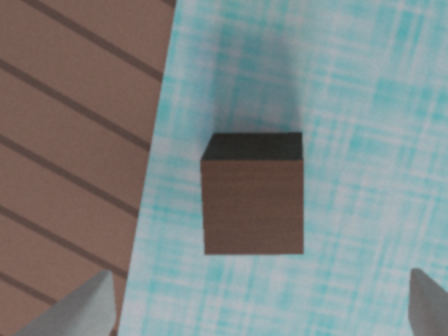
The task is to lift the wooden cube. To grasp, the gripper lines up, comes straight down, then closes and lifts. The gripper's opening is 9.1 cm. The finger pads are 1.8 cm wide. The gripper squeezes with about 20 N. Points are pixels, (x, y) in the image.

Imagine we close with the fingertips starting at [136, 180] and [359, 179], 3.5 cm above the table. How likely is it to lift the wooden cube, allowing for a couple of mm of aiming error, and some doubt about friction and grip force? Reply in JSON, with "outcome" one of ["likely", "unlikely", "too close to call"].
{"outcome": "likely"}
